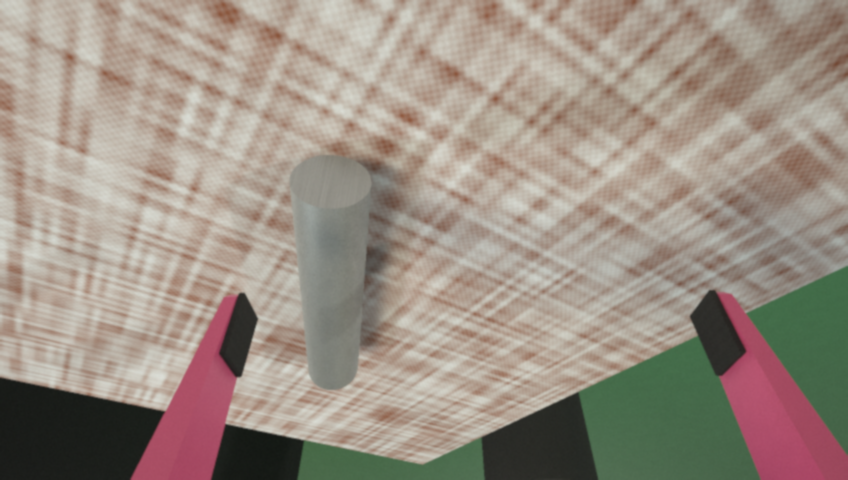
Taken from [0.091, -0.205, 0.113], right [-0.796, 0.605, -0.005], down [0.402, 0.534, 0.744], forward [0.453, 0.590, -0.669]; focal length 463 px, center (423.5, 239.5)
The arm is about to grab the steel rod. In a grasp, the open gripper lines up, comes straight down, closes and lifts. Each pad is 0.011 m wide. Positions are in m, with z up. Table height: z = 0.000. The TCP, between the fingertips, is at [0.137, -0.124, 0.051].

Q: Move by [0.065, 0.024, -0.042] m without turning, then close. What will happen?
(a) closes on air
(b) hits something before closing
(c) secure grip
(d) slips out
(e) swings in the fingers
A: c

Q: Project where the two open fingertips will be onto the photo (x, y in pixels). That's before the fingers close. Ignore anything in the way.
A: [226, 298] and [495, 297]

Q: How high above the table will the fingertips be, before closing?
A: 0.009 m
